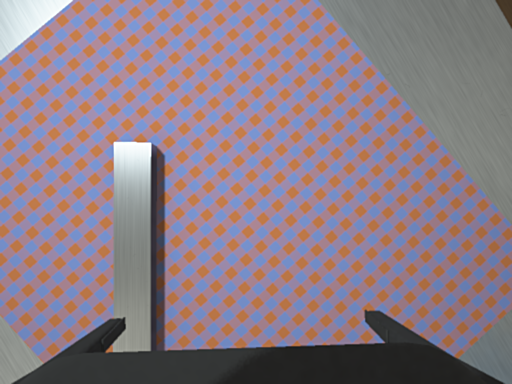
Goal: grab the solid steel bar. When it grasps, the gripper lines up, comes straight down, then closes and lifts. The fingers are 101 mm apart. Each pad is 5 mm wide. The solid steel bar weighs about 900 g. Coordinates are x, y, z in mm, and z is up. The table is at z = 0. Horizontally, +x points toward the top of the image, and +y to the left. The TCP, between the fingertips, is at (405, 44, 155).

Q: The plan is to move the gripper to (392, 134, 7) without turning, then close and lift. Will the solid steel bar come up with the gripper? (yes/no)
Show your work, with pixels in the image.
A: Open fingertips: (79, 274) and (199, 271)
Their height above the table: 7 mm
Way in: clear.
The fingers overlap it by 12 mm from their tips.
Width at the pads: 29 mm
Once gripped, the pads press on it head-on.
Weight: about 900 g
Center of mass: (135, 263), 8 mm horizontally from the middle of where it's gripped
The pads can hold that.
Answer: yes

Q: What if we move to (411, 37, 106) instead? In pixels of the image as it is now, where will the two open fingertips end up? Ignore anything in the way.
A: (168, 279) and (346, 274)

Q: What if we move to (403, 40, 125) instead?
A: (155, 304) and (352, 298)
